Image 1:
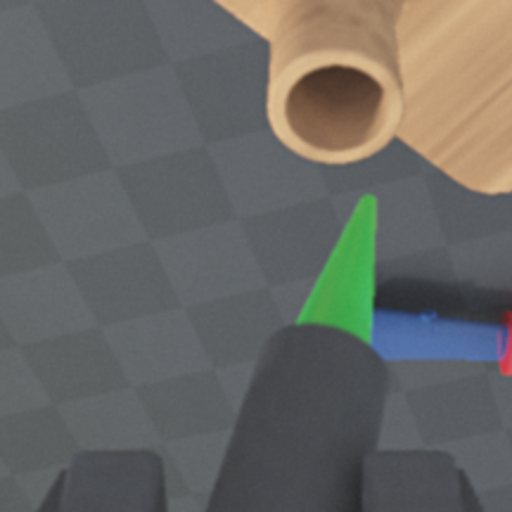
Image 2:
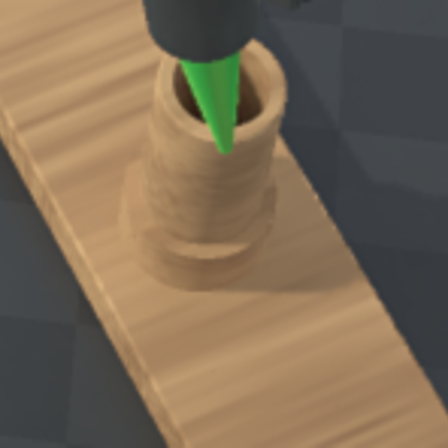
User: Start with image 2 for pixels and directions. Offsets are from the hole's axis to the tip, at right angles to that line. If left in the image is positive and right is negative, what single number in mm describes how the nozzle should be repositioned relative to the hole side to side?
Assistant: +2.1 mm
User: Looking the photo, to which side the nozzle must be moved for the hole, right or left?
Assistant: Left
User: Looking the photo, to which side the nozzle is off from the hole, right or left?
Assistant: Right
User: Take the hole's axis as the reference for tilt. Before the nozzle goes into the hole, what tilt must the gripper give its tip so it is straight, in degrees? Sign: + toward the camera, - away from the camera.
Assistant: -2°
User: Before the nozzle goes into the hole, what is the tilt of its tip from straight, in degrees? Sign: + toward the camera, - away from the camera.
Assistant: +2°
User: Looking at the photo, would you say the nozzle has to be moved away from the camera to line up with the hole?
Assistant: Yes
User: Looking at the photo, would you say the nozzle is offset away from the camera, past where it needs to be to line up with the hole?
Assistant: No
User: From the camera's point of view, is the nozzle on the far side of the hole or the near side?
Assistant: The near side
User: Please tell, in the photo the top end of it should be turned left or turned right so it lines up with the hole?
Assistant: right
